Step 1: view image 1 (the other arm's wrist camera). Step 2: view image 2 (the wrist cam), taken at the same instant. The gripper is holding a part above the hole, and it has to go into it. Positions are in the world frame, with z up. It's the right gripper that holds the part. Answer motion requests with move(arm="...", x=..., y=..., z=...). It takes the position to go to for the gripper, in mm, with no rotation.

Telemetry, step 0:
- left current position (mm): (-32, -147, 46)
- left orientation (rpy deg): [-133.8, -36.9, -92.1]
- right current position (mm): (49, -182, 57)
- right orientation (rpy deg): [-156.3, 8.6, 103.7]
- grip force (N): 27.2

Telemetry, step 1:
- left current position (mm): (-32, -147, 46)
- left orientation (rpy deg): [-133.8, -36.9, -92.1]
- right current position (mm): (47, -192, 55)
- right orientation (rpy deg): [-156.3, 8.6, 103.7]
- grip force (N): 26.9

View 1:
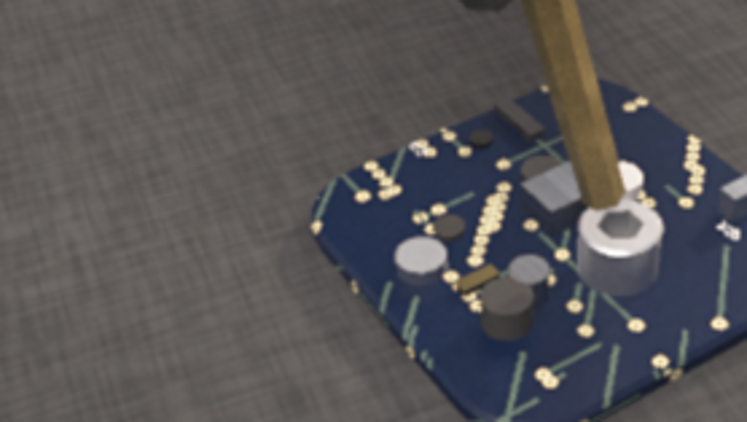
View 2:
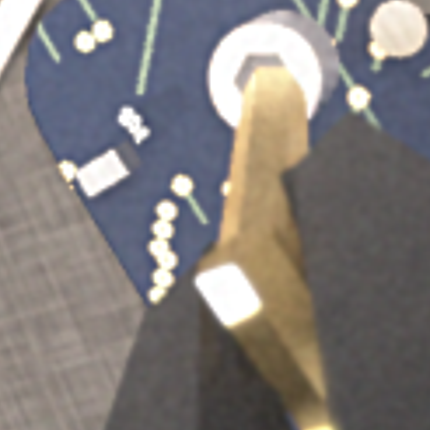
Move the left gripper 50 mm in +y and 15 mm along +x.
move(arm="left", x=-17, y=-97, z=46)
